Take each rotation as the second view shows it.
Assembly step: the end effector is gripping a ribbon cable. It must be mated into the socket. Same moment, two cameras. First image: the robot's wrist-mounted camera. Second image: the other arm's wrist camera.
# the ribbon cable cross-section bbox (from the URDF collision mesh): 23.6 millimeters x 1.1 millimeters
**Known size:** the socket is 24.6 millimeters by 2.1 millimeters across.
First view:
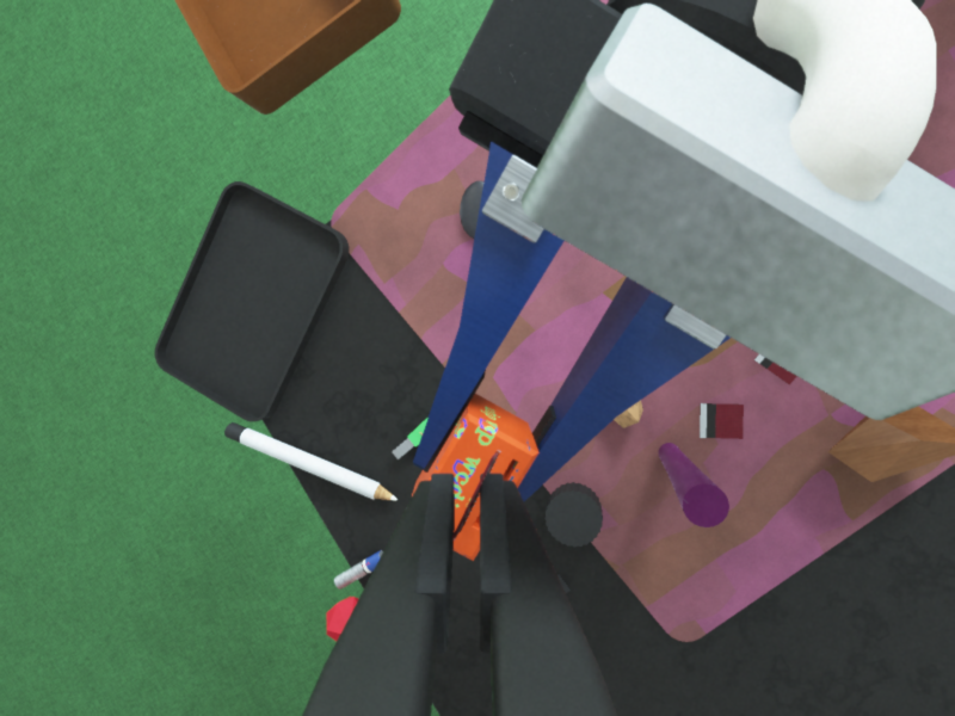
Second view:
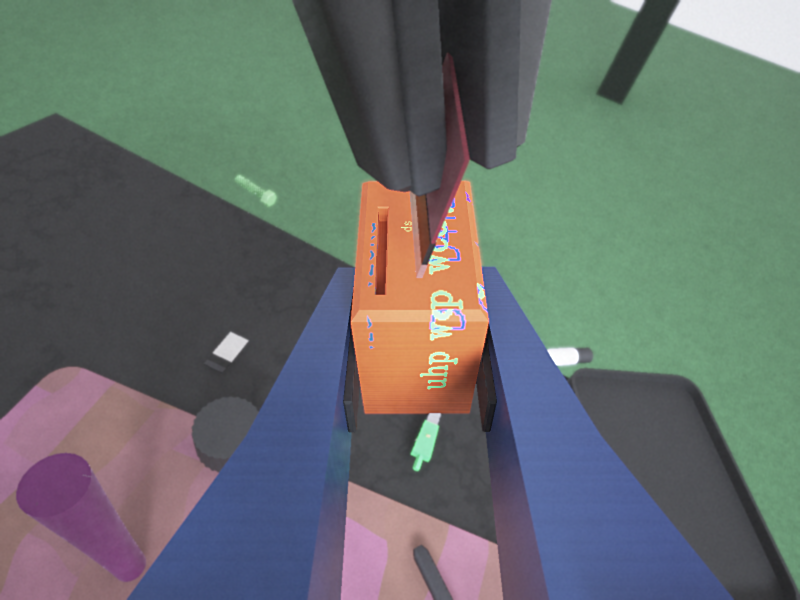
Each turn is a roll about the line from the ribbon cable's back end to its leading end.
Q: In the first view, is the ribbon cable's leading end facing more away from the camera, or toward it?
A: Away
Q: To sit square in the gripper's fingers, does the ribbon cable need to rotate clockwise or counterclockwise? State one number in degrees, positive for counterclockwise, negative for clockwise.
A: 27
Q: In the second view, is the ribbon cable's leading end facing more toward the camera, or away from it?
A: Away
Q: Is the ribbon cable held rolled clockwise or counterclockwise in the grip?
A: Clockwise
